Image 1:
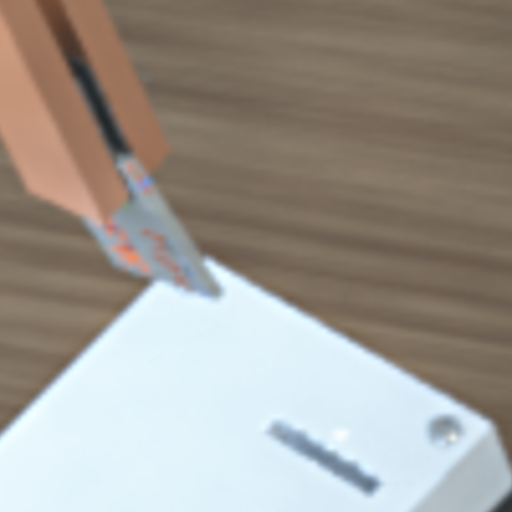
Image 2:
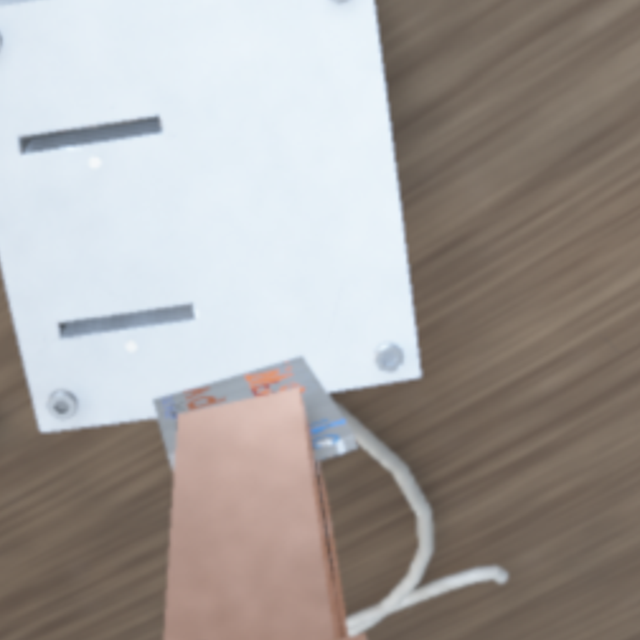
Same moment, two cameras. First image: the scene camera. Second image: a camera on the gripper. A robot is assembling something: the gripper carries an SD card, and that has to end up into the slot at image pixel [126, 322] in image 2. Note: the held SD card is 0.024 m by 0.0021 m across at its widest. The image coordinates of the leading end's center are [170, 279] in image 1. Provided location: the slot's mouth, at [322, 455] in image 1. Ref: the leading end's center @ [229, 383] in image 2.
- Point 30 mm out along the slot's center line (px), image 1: [270, 343]
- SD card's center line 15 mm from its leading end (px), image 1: [128, 218]
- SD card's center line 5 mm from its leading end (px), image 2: [234, 394]
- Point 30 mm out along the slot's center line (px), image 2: [113, 393]
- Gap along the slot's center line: 36.1 mm
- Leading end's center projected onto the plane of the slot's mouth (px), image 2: [227, 297]
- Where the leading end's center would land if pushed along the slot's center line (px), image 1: [235, 414]
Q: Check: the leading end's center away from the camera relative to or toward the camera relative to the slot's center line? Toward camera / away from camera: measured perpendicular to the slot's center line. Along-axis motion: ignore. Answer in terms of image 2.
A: Toward
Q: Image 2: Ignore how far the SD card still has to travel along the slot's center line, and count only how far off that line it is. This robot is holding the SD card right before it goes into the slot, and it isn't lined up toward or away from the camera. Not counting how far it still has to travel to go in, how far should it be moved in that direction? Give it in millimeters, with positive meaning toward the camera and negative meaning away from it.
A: -6.5 mm
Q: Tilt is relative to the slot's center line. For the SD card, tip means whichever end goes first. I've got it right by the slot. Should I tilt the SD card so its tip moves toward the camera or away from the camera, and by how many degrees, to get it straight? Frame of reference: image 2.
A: Tip toward the camera, 5°
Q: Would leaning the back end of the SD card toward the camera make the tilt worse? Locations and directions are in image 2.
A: Yes
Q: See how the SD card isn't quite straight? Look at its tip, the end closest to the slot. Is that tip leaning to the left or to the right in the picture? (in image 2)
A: Left
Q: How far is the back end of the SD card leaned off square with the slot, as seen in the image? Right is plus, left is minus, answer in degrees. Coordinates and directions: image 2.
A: 8°
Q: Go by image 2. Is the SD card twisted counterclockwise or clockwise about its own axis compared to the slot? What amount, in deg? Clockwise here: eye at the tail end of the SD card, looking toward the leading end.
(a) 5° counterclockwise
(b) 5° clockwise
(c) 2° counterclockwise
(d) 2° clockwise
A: a
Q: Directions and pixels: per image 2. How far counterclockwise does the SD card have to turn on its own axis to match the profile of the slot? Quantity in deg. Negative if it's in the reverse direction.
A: -5
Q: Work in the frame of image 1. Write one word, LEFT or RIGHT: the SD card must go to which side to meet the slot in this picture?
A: RIGHT
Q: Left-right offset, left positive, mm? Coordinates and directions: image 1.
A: 10.1 mm
